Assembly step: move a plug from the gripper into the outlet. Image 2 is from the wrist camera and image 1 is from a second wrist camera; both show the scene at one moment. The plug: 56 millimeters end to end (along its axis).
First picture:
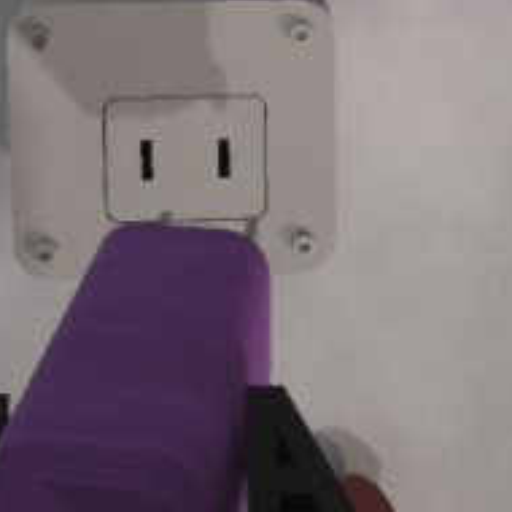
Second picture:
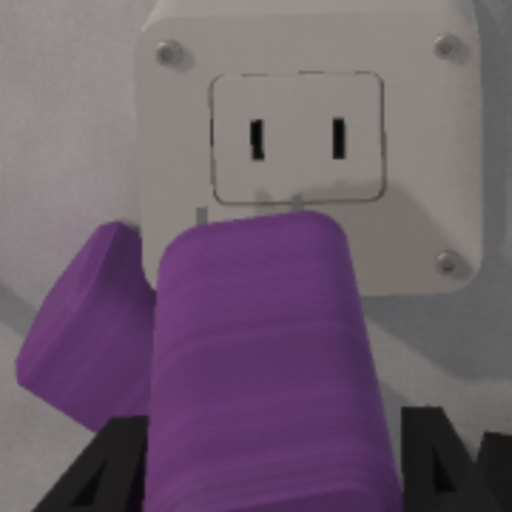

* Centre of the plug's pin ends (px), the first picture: (210, 234)
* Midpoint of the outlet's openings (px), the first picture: (185, 159)
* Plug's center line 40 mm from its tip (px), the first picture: (135, 451)
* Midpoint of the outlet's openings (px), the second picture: (298, 139)
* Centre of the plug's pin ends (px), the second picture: (249, 221)
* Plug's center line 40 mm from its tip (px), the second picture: (267, 457)
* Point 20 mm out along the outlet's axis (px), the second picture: (285, 216)
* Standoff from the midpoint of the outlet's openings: 21.1 mm
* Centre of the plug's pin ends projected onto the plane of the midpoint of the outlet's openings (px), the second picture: (267, 139)
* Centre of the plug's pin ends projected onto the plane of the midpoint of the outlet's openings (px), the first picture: (214, 159)
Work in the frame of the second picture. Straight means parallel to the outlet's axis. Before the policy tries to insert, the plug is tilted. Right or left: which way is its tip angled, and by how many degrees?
Left, 9.8 degrees
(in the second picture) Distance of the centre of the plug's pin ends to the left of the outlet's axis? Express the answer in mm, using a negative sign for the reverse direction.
+4.7
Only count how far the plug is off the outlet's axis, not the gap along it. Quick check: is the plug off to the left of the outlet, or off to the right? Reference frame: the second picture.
It's off to the left.
